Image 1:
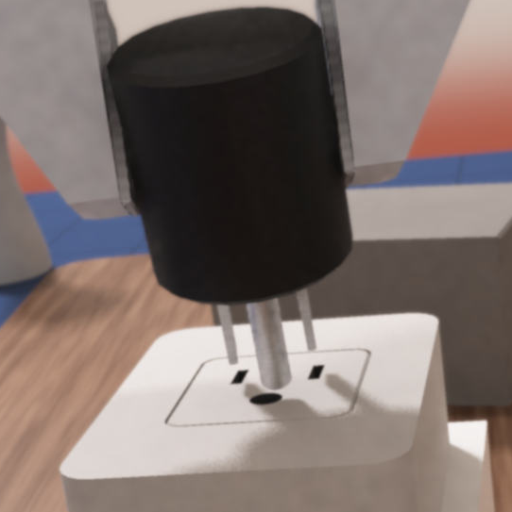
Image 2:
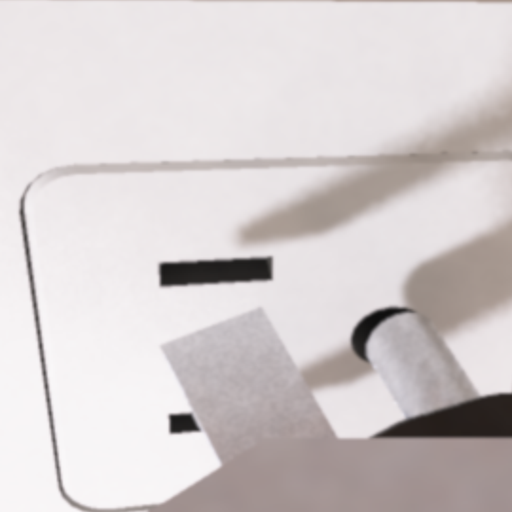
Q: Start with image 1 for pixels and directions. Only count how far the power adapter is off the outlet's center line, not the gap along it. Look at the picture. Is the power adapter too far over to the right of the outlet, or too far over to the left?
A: right
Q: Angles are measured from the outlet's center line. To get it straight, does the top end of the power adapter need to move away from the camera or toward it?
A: Away
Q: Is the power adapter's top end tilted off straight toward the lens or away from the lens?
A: Toward the lens, 11 degrees.
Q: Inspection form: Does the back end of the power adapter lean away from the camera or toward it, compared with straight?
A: The back end leans 11° toward the camera.
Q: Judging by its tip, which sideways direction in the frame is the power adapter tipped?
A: Right
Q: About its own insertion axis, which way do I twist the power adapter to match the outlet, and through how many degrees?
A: Clockwise, through 13 degrees.
